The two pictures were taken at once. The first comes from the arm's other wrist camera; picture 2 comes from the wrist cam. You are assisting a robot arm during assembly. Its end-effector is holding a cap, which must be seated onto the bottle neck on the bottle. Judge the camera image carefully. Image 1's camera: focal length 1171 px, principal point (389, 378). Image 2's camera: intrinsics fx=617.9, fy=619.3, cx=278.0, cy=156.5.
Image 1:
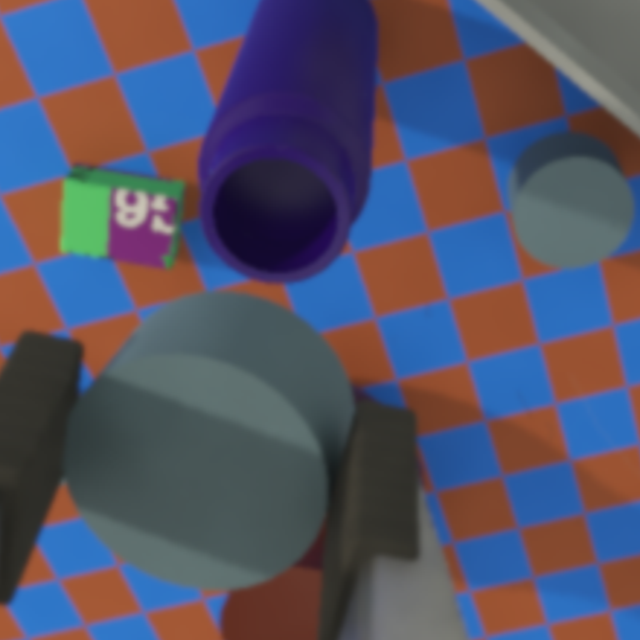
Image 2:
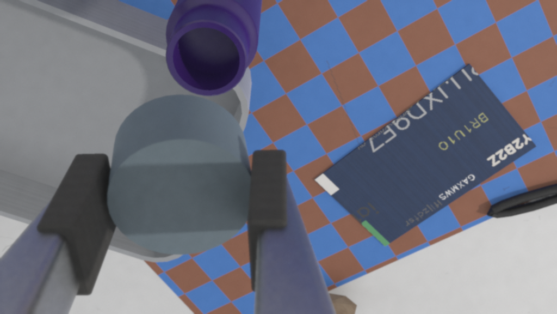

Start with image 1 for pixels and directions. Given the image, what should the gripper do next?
Tilt the cap's rear end 8.5° to the right and 3.6° away from the viewer, pivoting on its leading end. Then slide it straight on.

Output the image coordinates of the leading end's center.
(235, 402)

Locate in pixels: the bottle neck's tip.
(275, 217)

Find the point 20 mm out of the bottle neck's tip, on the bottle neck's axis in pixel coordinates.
(261, 283)

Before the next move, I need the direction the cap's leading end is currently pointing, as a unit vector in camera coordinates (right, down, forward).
[0.13, -0.44, 0.89]

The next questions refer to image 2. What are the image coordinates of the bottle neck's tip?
(206, 59)

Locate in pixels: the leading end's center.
(181, 151)

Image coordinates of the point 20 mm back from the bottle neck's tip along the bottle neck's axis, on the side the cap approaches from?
(197, 93)

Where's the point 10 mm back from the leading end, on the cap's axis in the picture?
(181, 182)

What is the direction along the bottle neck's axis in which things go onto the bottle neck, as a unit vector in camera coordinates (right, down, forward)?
[0.00, -0.52, 0.86]

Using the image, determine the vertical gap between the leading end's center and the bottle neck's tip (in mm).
46.7

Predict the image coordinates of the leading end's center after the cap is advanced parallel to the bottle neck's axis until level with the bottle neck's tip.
(206, 59)

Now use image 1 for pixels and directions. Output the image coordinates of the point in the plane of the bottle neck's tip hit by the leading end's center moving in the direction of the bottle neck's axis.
(275, 218)
